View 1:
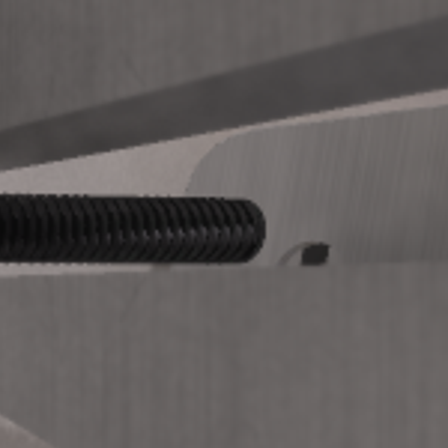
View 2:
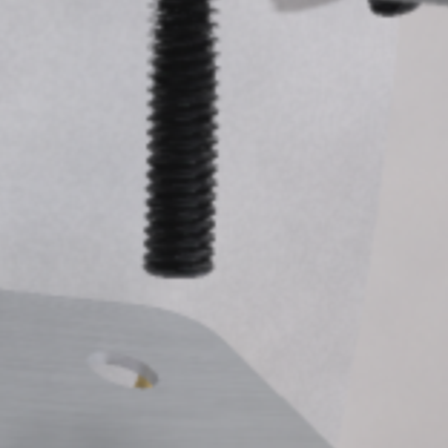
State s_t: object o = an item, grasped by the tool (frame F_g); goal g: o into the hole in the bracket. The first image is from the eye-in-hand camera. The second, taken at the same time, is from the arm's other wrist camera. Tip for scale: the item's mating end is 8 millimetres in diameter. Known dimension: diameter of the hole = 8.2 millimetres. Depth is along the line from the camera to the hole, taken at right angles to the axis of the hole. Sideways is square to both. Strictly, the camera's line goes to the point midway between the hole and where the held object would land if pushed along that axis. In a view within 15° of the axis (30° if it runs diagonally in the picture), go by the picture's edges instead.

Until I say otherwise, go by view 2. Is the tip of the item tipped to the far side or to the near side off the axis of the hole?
near side
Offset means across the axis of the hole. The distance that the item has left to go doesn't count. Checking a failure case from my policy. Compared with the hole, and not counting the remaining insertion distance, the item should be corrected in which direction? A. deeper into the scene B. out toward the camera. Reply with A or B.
B
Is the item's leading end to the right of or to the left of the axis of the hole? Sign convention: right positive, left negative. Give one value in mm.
2
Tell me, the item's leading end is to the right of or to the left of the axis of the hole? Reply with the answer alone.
right
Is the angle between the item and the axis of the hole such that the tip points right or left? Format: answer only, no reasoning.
right
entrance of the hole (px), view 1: x=307, y=274
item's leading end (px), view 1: x=240, y=231
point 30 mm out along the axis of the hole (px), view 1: x=130, y=214
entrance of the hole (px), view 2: x=123, y=369
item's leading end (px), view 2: x=177, y=270
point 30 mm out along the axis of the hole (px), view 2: x=212, y=111
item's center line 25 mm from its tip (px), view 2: x=183, y=36
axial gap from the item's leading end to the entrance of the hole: 12 mm
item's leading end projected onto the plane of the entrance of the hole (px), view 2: x=141, y=370
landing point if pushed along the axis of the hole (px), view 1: x=309, y=255
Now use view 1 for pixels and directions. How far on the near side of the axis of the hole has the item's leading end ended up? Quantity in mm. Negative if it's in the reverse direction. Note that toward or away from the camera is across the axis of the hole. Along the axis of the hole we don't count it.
-1
